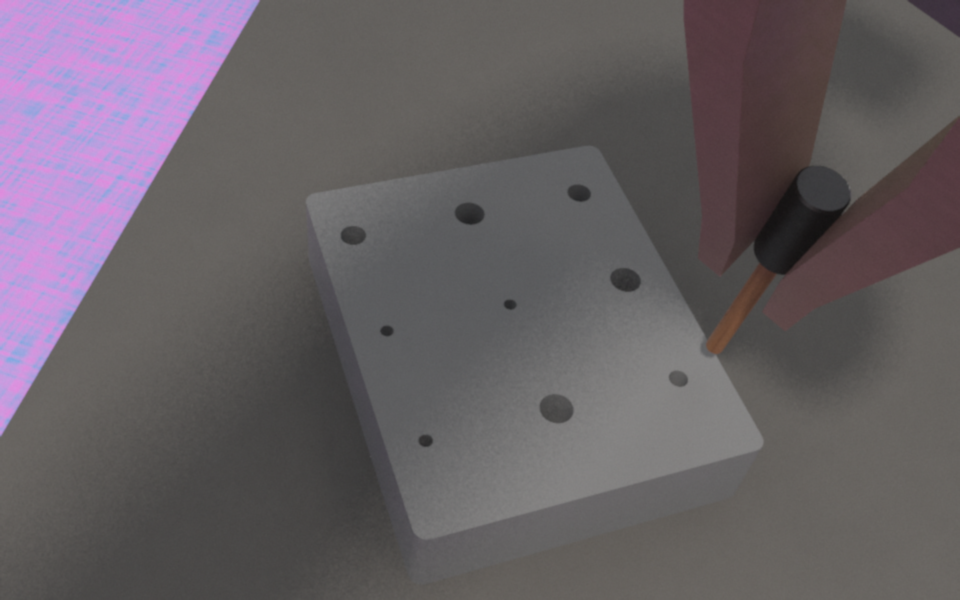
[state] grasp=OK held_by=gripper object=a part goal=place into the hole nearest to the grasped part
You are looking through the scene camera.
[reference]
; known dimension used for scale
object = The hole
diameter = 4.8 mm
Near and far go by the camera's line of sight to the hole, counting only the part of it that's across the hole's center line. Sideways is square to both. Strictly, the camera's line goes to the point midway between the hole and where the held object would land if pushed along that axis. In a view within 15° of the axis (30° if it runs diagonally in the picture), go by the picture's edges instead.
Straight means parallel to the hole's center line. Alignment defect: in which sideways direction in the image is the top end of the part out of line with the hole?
Right
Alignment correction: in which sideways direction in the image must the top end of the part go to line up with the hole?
Left
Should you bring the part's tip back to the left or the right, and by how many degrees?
The right, 5°
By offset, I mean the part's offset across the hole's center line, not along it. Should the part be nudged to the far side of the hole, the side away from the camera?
No
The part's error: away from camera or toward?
Away from the camera.
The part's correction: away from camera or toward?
Toward the camera.
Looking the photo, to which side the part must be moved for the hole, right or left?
Left
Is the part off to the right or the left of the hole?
It's off to the right.
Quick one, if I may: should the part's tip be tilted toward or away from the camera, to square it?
Toward
